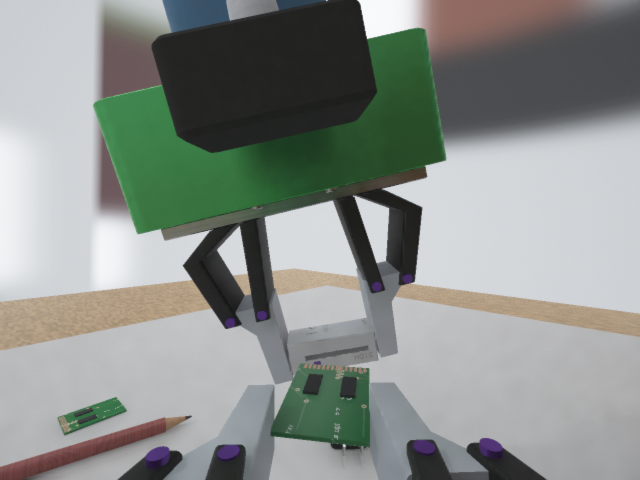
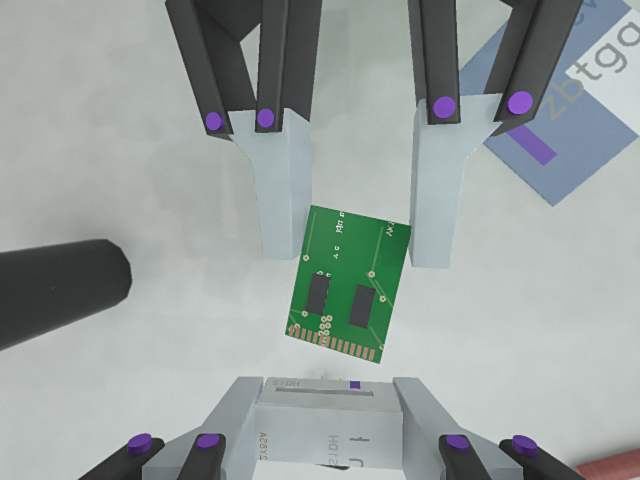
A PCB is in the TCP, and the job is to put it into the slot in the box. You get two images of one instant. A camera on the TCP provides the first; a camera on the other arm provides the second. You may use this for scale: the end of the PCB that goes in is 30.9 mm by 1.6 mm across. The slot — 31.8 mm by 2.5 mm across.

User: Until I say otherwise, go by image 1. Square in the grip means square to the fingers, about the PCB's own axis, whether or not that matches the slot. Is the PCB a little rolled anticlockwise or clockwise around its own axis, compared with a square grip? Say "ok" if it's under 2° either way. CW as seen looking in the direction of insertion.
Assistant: ok
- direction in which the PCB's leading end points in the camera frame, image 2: [-0.20, 0.97, 0.11]
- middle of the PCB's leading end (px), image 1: [334, 367]
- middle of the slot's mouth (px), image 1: [337, 353]
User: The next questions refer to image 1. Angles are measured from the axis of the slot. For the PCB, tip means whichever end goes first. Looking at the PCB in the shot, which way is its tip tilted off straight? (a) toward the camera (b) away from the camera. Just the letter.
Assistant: b
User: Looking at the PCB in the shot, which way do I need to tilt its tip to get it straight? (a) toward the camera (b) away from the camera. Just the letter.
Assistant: a
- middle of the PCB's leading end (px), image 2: [331, 348]
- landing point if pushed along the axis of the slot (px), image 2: [330, 394]
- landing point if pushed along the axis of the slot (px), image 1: [331, 350]
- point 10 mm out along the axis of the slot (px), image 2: [323, 360]
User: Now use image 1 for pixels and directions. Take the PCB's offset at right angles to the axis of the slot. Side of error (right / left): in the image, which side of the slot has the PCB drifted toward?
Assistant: Left
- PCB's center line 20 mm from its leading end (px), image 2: [344, 287]
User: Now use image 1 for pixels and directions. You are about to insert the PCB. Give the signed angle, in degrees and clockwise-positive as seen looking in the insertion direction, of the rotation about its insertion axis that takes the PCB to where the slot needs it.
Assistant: -8°
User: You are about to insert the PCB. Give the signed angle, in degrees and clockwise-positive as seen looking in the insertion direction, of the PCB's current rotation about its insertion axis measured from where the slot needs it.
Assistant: +8°
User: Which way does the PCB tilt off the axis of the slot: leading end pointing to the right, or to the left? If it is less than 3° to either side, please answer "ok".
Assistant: right
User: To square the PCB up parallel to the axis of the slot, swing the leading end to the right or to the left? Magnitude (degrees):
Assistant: 11° left
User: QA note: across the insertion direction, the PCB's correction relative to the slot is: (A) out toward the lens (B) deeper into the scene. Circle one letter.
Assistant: B
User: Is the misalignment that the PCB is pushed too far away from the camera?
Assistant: No
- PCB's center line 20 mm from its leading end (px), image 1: [328, 394]
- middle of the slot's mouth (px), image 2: [323, 391]
